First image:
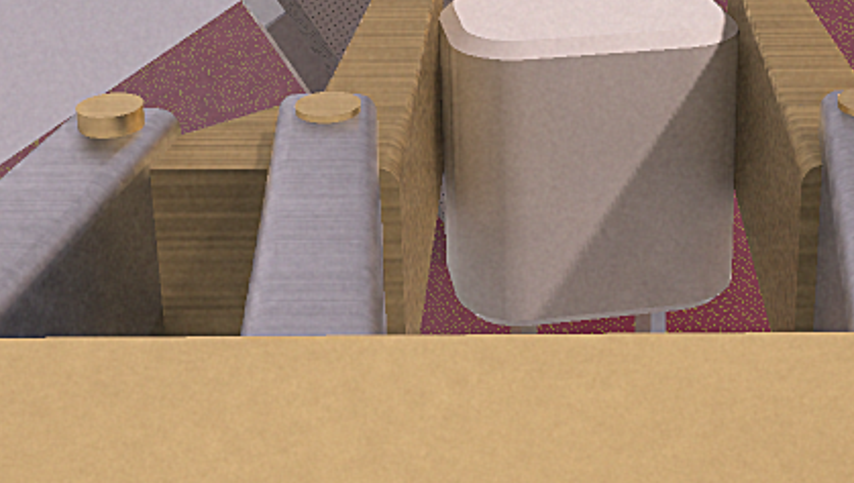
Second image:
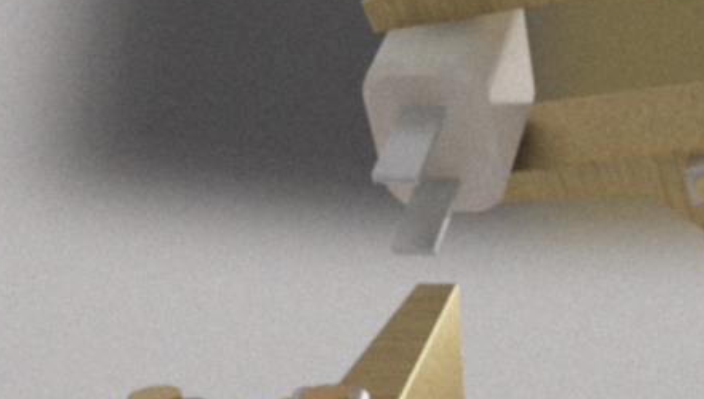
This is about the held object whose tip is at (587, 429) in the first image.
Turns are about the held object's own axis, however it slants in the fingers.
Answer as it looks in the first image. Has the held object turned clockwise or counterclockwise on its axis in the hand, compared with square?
Counterclockwise
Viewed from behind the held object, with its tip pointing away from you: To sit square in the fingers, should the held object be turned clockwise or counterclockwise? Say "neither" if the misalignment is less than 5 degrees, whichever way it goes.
Clockwise
